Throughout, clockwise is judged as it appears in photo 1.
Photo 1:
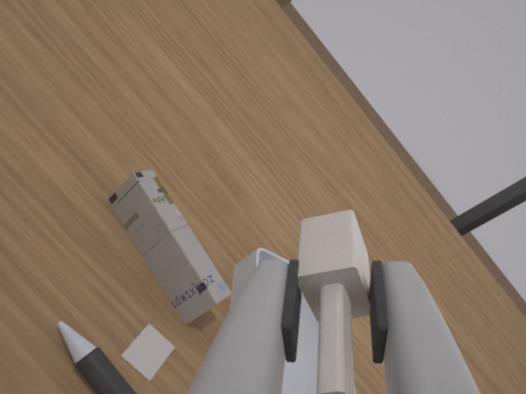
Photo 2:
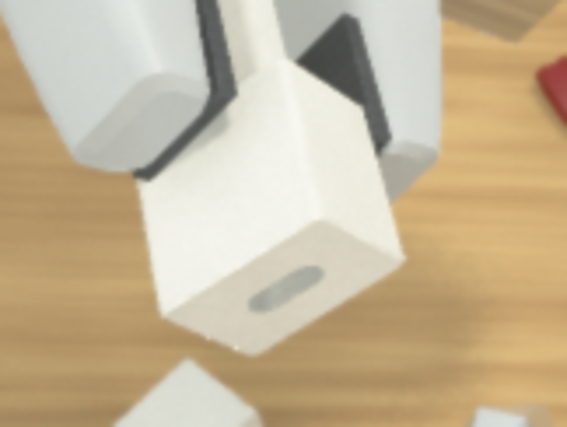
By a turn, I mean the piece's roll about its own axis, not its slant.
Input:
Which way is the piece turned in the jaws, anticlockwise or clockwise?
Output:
Anticlockwise
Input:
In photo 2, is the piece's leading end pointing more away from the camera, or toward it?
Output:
Toward
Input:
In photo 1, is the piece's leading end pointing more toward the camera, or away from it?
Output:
Away
